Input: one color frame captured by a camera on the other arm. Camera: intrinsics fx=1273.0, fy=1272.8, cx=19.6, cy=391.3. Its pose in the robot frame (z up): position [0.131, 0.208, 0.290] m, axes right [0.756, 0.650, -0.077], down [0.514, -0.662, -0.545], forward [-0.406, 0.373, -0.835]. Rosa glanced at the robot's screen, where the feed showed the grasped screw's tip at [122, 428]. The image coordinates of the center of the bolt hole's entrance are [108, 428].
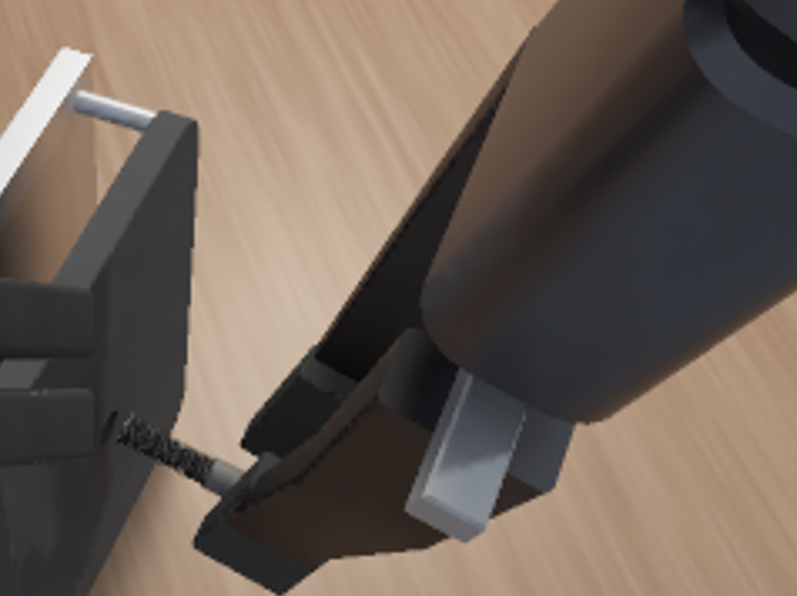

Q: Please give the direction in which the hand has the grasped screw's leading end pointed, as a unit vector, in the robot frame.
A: [-0.94, -0.25, 0.25]
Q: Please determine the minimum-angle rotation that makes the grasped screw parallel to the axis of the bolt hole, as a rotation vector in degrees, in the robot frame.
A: [3, -14, -1]
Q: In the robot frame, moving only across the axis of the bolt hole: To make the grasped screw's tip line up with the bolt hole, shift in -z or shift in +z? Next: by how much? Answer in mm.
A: 0.1 mm +z
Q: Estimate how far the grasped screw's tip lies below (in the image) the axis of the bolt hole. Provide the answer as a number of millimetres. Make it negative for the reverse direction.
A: -1.2
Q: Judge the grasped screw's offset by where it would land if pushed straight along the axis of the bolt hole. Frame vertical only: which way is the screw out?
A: Toward the top
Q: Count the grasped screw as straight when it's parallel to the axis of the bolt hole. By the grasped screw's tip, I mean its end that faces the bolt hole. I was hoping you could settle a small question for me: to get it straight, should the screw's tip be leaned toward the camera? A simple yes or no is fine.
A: No
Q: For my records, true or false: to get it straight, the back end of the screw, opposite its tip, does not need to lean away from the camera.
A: True
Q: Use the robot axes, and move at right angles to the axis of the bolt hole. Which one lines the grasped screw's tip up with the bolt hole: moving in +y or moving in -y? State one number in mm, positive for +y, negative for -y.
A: -1.4
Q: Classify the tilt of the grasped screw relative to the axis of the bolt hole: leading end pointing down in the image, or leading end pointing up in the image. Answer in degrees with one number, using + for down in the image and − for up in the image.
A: -6
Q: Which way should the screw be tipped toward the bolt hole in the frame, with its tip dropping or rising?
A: dropping
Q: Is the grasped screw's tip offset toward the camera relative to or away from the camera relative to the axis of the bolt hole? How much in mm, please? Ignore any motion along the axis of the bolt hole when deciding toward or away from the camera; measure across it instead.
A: Unclear from this view: somewhere between 8.0 mm toward and 6.0 mm away. I'd look again from closer, or from another side.
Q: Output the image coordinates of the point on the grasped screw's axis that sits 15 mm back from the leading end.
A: [182, 458]
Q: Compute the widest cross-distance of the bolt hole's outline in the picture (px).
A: 38
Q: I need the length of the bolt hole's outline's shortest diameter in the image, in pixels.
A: 9
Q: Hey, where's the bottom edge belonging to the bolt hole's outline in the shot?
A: [101, 446]
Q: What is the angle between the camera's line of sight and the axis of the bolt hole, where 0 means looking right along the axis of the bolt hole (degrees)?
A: 76
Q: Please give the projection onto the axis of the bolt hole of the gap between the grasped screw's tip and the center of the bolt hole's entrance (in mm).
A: 3.0
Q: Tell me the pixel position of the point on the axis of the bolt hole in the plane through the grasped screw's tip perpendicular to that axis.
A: [120, 433]
